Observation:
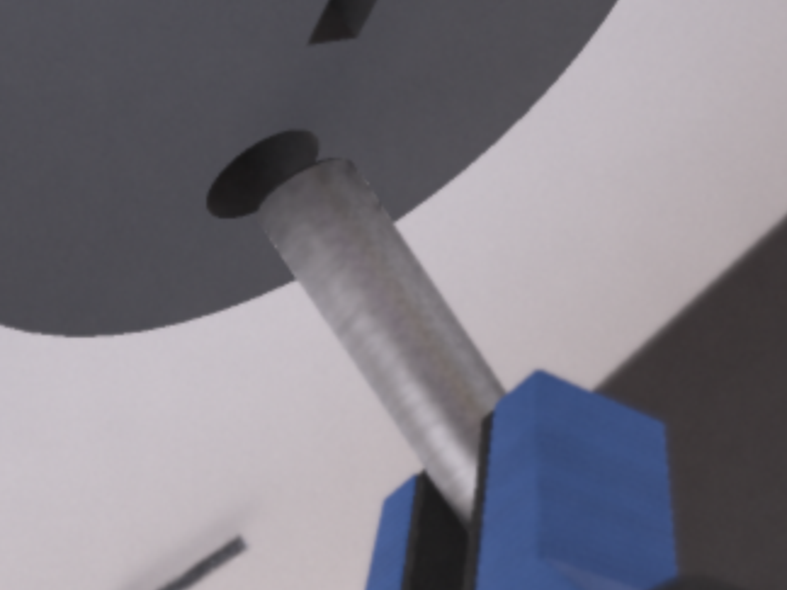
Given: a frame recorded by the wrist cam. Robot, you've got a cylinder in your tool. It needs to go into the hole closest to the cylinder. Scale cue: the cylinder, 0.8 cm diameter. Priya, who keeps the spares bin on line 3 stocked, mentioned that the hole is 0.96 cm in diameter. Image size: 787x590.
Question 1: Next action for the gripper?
Swing the cylinder's back end 4.2 degrees right and 4.1 degrees to the near side, pivoting on its tip. Move the cylinder 1.6 mm left and 1.7 mm to the far side. Then guide it straight in.
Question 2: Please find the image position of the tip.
(303, 188)
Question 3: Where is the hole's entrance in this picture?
(264, 175)
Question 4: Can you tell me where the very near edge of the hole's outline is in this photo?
(244, 150)
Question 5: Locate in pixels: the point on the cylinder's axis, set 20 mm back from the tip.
(458, 418)
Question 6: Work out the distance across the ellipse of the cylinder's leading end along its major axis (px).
100 px
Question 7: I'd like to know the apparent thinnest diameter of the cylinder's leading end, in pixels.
36 px
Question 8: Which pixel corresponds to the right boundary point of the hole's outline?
(317, 137)
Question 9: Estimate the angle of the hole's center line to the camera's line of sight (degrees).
65.0 degrees
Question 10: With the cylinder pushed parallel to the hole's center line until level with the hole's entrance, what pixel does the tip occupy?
(276, 153)
